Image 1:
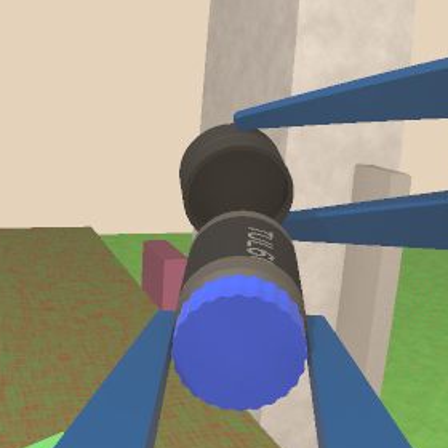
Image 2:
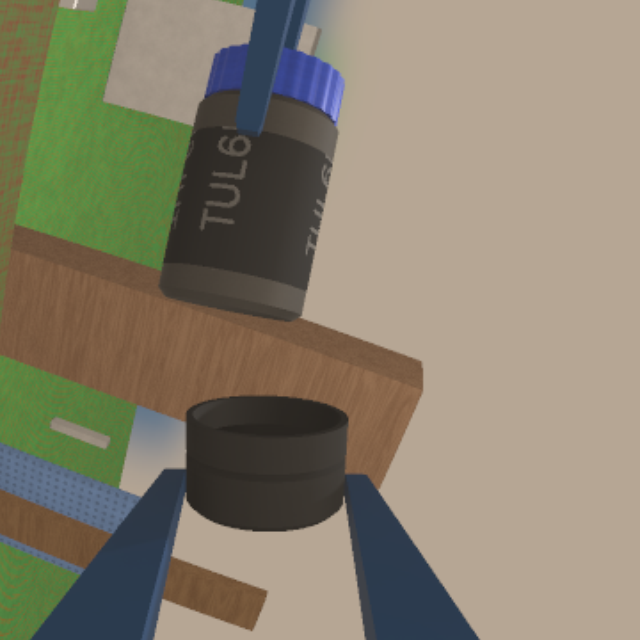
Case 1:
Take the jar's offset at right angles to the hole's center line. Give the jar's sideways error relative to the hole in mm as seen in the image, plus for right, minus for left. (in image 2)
-10.4 mm

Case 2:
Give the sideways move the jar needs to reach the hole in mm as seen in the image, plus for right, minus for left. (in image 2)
+10.4 mm

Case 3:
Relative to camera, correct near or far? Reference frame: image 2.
Near

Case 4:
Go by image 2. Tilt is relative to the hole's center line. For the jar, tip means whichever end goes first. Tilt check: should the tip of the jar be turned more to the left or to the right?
right

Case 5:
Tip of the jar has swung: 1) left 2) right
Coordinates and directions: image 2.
1

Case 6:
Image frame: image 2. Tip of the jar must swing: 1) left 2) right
2

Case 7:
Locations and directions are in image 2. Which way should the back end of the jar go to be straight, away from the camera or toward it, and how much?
Toward the camera, 9 degrees.
